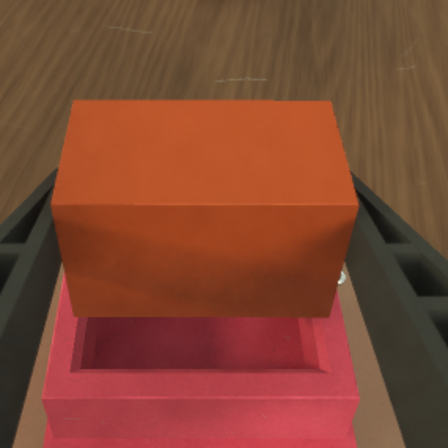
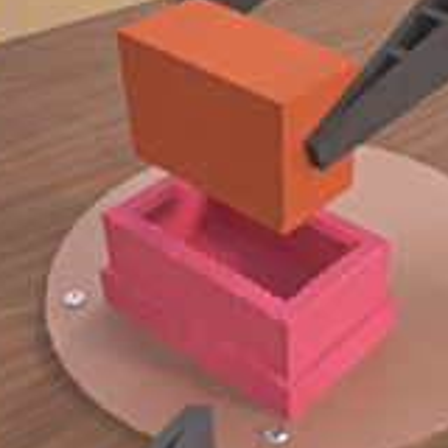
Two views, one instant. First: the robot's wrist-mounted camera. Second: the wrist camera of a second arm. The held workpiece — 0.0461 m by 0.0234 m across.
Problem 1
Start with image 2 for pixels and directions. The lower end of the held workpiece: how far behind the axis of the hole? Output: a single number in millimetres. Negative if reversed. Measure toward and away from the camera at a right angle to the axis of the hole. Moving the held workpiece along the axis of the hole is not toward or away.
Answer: 0

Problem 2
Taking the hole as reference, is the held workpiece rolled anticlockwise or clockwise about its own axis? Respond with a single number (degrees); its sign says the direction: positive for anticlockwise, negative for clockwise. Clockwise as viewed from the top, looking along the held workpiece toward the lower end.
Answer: 0
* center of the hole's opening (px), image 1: (199, 306)
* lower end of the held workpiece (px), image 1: (200, 261)
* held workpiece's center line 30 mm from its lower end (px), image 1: (203, 153)
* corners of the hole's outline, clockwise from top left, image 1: (94, 255), (302, 255), (321, 364), (79, 364)
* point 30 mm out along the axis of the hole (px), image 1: (201, 216)
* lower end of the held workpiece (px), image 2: (242, 170)
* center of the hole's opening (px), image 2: (244, 226)
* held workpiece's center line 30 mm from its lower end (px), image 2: (235, 51)
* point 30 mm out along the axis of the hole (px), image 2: (239, 118)
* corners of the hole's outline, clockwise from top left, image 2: (138, 211), (210, 168), (353, 242), (285, 296)
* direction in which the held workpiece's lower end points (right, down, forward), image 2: [-0.04, 0.77, 0.64]
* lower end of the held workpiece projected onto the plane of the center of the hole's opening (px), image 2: (244, 226)
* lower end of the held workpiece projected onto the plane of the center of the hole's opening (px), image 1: (199, 306)
